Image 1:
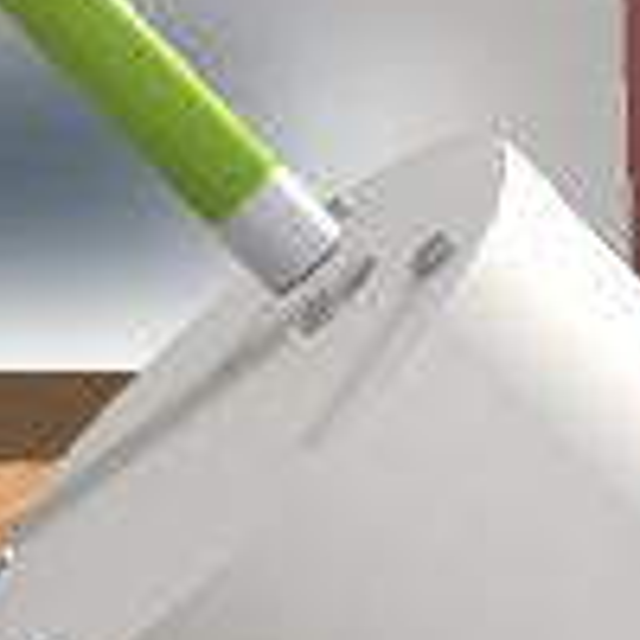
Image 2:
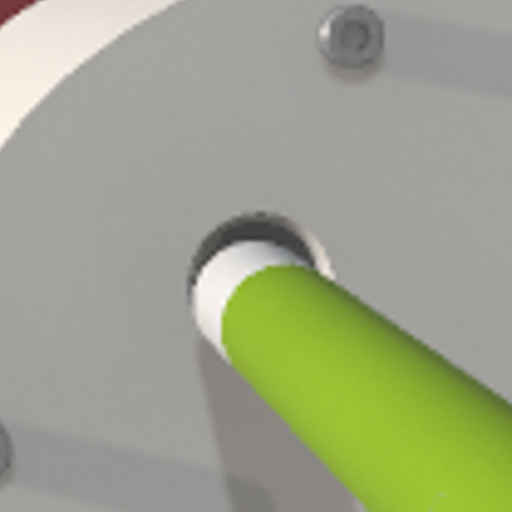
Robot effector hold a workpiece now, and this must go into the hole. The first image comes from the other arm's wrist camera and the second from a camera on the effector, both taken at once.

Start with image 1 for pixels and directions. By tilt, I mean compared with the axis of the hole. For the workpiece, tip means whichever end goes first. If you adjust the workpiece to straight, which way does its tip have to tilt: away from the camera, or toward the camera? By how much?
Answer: Away from the camera, 3 degrees
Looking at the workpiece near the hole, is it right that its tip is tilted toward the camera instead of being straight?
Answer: Yes
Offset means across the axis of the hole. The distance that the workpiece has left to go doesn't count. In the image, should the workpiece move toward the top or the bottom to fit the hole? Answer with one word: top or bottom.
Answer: bottom
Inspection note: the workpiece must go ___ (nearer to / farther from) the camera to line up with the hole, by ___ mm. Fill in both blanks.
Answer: Nearer to, 1.7 mm
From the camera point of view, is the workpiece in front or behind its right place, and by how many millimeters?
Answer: Behind, 1.7 mm
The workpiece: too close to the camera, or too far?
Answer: Too far
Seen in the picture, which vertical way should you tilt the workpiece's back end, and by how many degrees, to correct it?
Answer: Down, 2°
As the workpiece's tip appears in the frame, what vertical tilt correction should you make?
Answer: Tip tilted up
